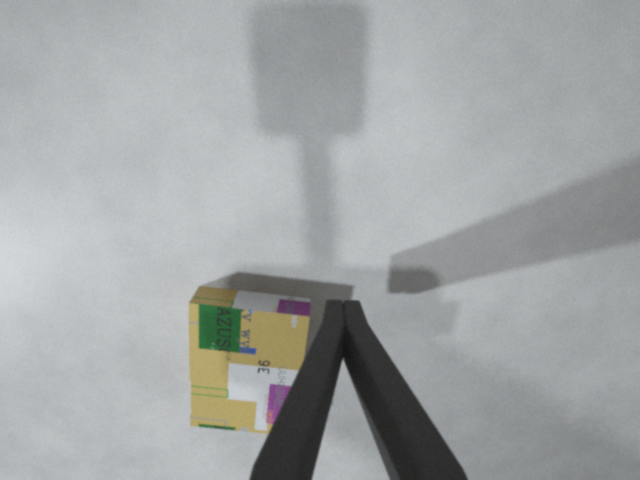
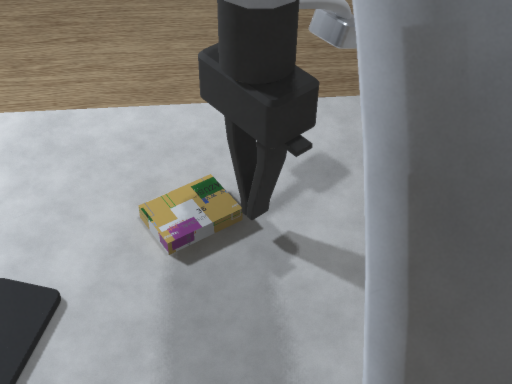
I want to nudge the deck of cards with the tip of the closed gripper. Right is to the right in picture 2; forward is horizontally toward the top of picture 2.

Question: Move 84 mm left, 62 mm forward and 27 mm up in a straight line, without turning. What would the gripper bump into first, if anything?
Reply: Nothing
